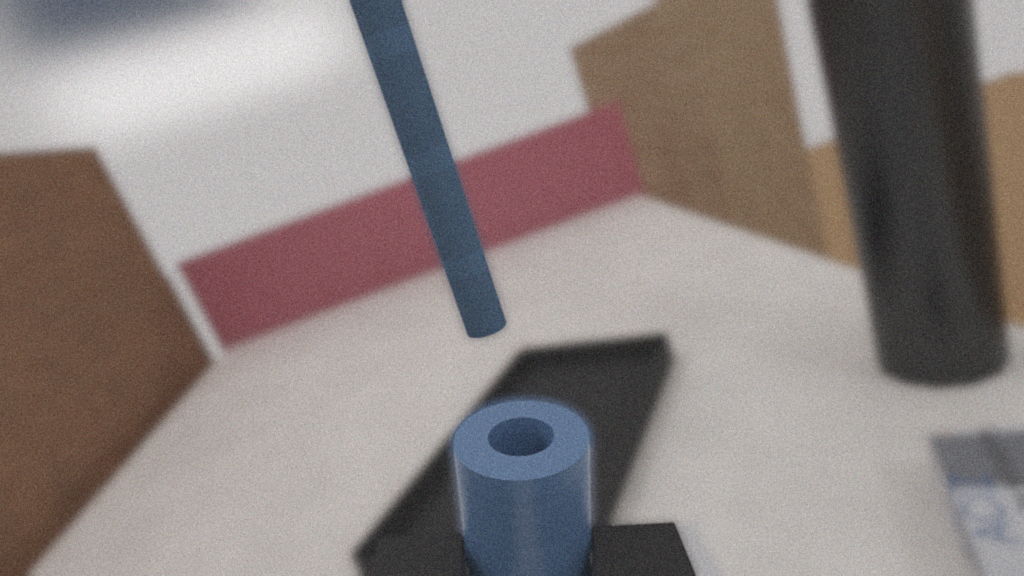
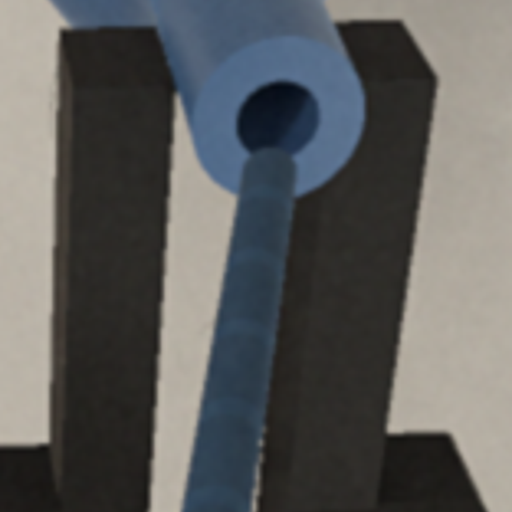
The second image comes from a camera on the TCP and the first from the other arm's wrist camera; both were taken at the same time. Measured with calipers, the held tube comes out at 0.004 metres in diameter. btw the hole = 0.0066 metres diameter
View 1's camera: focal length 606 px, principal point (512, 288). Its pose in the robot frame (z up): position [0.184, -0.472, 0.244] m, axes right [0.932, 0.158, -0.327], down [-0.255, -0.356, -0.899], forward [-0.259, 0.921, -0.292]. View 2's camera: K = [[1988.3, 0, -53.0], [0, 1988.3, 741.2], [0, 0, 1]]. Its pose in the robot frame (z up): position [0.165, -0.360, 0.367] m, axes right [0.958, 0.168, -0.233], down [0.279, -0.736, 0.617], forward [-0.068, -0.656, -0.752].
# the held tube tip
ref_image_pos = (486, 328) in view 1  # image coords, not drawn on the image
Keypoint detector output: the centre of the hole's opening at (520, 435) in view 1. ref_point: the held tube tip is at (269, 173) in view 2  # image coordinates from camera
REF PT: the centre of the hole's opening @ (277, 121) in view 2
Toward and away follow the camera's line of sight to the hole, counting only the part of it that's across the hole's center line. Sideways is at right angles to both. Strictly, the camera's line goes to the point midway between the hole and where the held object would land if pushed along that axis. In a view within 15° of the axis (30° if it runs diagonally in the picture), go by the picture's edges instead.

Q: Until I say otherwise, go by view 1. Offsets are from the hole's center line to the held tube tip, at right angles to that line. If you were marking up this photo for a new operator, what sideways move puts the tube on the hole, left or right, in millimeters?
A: Right, 3 mm
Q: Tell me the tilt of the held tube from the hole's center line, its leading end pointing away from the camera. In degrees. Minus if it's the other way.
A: -1
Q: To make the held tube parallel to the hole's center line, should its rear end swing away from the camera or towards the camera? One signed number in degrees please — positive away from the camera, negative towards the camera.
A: -1
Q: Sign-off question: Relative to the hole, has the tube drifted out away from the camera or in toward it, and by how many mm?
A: Out away from the camera, 1 mm
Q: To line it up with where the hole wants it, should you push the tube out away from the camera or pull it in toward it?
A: Pull in
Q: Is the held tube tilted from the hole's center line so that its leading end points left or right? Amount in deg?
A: right, 13 degrees
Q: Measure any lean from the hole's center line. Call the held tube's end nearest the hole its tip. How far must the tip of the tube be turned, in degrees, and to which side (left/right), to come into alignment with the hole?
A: 13 degrees, left
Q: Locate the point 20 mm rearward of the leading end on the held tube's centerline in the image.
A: (415, 118)
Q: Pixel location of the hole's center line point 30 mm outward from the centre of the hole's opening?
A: (500, 124)
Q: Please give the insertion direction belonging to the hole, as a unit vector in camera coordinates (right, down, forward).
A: [0.06, 0.93, 0.35]
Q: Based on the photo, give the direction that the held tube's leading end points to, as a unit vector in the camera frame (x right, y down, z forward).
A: [0.28, 0.90, 0.34]
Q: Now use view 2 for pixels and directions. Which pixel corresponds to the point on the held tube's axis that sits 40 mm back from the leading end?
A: (222, 474)
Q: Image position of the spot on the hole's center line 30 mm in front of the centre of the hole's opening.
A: (349, 316)
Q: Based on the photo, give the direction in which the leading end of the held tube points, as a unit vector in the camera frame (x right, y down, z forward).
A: [0.19, -0.66, 0.73]
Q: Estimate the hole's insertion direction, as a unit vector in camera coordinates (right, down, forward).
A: [-0.04, -0.67, 0.74]
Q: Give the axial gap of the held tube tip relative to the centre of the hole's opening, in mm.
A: 11 mm
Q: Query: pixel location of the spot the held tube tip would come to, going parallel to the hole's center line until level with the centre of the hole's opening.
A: (246, 106)
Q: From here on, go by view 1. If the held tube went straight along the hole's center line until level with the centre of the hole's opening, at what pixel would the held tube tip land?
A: (495, 430)
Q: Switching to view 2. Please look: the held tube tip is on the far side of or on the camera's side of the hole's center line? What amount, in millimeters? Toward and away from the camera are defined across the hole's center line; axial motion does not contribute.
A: camera's side, 2 mm
